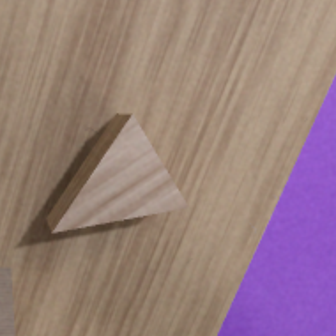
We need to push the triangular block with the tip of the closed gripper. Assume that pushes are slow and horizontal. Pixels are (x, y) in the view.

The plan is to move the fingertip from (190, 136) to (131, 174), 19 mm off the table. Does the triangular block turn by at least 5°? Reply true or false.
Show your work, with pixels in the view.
In the view, it goes mostly left.
The center of mass is at (116, 181).
The push's line passes through the center of mass.
Pushing left, through the center of mass, slides it with almost no turn.
Answer: false
